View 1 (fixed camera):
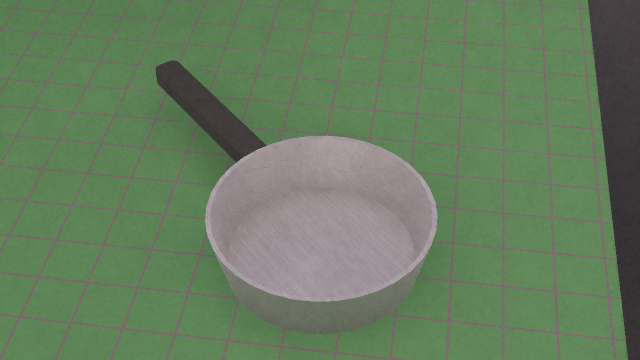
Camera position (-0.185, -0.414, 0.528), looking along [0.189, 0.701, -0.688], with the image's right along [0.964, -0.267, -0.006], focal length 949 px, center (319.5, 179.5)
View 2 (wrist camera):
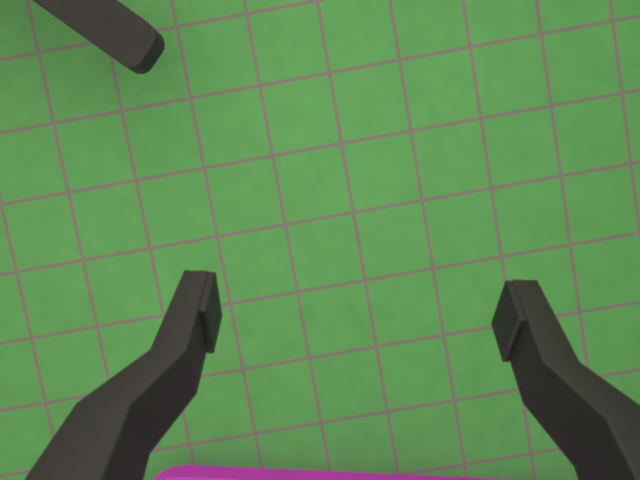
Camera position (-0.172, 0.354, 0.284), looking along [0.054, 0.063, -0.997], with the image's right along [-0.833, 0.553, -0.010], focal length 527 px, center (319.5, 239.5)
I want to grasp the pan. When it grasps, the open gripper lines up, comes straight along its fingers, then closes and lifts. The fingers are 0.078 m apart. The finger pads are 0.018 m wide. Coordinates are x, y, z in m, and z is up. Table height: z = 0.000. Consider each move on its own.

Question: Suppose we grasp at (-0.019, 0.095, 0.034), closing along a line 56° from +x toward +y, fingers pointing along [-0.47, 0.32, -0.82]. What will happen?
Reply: It swings in the fingers, since they grip too far from its center of mass.

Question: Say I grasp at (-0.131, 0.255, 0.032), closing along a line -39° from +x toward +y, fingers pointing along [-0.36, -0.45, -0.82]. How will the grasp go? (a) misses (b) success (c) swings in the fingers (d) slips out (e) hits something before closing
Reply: d
